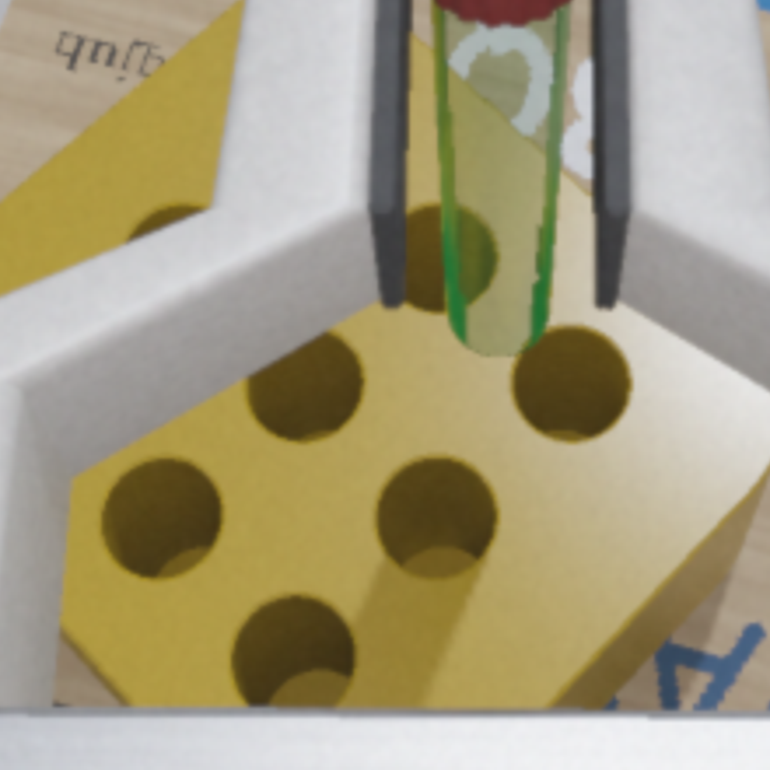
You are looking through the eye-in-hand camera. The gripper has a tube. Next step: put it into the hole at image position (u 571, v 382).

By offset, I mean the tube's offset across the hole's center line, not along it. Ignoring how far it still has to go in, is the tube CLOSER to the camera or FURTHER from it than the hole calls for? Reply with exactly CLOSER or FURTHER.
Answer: CLOSER
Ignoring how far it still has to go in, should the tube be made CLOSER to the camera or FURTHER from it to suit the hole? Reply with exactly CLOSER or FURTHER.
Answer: FURTHER
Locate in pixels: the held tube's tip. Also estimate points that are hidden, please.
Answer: (498, 311)
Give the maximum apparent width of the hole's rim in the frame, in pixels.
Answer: 117
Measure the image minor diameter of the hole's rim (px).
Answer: 113
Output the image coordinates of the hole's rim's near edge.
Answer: (568, 440)
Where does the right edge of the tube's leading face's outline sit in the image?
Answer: (545, 314)
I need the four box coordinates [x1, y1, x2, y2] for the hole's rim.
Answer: [513, 327, 629, 439]
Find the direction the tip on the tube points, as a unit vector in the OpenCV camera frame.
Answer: [-0.01, 0.48, 0.88]
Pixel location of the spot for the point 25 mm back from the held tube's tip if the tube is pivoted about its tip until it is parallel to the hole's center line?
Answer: (499, 187)
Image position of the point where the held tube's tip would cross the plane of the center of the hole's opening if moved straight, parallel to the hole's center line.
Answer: (497, 419)
